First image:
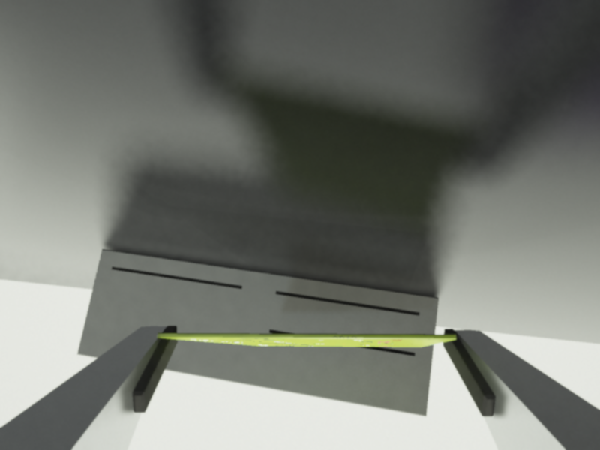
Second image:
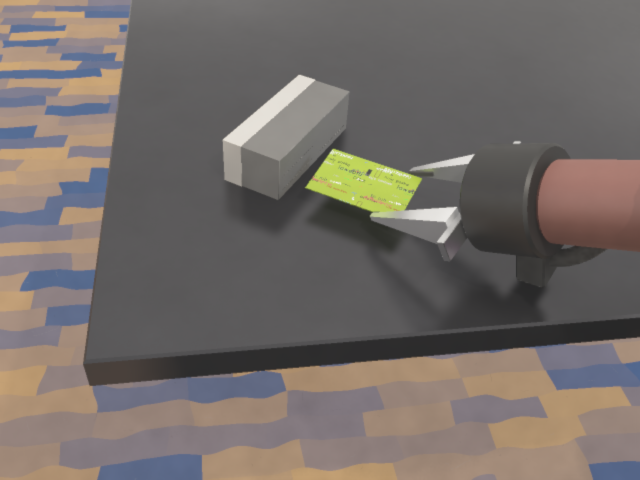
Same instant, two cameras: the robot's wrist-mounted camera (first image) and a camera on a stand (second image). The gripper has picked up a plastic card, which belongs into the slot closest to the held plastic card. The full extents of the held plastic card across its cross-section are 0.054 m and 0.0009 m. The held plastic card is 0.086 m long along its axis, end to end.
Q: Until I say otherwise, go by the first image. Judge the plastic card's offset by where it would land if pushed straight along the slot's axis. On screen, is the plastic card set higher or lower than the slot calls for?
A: lower

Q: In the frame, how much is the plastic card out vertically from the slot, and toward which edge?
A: 1.2 mm, toward the bottom edge

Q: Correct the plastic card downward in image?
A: No

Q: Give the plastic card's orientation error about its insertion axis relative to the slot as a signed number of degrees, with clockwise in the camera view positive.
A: -9°

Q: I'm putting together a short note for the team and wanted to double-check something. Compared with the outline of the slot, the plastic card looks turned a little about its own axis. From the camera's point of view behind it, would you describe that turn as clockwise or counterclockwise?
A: Counterclockwise

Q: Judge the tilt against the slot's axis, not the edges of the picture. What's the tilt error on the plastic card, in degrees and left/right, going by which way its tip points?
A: 2° right

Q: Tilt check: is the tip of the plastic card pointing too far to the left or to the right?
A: right
